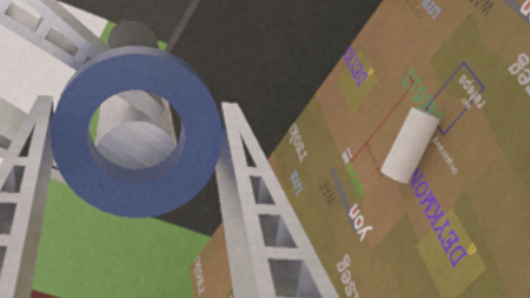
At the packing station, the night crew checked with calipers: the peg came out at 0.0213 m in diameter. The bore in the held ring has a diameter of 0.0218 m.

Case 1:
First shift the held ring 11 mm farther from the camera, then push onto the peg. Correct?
Yes. It's already straight, so go ahead.
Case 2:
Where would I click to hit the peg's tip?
[136, 163]
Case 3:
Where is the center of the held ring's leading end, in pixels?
[135, 125]
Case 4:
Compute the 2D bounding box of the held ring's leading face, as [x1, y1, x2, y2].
[55, 45, 216, 201]
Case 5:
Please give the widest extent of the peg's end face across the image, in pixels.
87 px
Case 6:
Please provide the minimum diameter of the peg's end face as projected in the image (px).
83 px
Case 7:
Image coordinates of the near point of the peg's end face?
[135, 121]
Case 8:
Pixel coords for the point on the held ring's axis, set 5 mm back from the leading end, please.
[135, 131]
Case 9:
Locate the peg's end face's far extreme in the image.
[137, 204]
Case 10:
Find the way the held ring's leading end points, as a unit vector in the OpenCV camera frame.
[0.03, -0.18, 0.98]
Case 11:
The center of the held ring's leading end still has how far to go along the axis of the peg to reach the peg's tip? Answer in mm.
3 mm
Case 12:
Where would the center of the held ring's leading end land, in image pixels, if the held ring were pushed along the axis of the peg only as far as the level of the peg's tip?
[135, 121]
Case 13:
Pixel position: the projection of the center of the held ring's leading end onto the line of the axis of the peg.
[136, 168]
